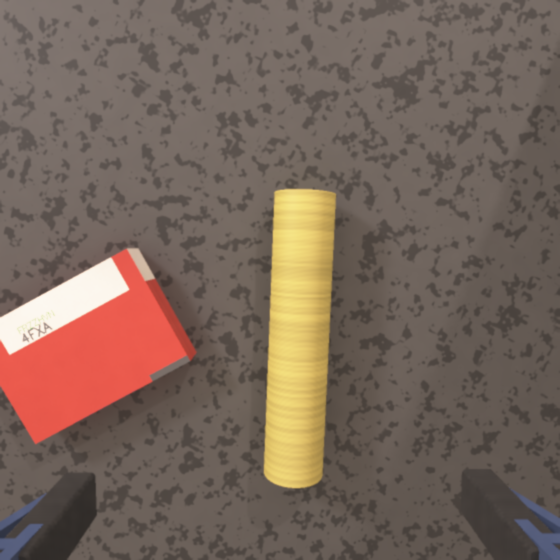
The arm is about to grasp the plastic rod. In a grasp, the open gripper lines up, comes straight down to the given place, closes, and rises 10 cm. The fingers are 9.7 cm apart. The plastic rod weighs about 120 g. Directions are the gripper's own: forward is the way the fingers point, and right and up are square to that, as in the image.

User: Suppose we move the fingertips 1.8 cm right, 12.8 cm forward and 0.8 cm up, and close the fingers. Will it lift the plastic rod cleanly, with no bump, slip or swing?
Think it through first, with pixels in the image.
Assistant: Open fingertips: [222, 351] and [397, 350]
Their height above the table: 1.5 cm
Way in: clear.
The fingers overlap it by 1.8 cm from their tips.
Width at the pads: 3.2 cm
Once gripped, the pads press on it head-on.
Weight: about 120 g
Center of mass: [299, 336], 0.9 cm horizontally from the middle of where it's gripped
The pads can hold that.
Answer: Yes.

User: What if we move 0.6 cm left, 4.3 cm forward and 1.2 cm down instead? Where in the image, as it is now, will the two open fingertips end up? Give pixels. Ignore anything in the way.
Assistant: [129, 461] and [394, 459]
